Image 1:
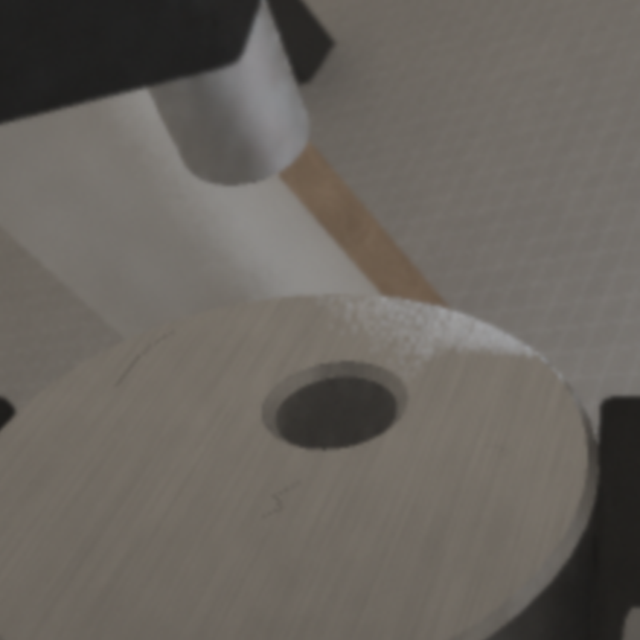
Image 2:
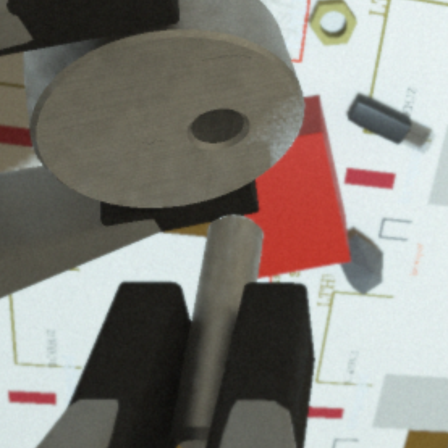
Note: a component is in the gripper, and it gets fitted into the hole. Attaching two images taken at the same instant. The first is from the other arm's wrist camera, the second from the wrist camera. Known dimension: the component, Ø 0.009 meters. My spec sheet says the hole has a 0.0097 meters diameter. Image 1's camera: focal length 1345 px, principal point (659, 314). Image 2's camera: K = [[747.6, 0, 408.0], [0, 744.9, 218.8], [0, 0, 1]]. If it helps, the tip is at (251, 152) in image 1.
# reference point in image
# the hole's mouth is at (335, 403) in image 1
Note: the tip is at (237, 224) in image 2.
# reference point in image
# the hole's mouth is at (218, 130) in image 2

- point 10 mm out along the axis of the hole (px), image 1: (320, 300)
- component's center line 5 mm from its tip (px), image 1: (229, 100)
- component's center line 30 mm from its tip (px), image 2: (209, 397)
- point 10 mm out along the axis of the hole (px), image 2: (230, 172)
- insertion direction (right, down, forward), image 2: [-0.33, -0.81, 0.48]
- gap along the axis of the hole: 23 mm
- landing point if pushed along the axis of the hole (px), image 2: (209, 121)
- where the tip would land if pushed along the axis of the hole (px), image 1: (295, 410)
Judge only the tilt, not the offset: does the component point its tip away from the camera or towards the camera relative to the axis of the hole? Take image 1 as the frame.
away
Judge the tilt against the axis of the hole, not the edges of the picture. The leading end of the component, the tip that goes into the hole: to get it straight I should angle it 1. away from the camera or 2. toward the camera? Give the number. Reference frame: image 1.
2
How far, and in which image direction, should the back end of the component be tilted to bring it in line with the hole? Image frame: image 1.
9.6° to the right
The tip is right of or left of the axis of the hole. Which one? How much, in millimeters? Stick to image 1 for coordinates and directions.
left, 3 mm
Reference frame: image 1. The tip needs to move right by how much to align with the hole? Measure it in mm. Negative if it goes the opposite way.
3
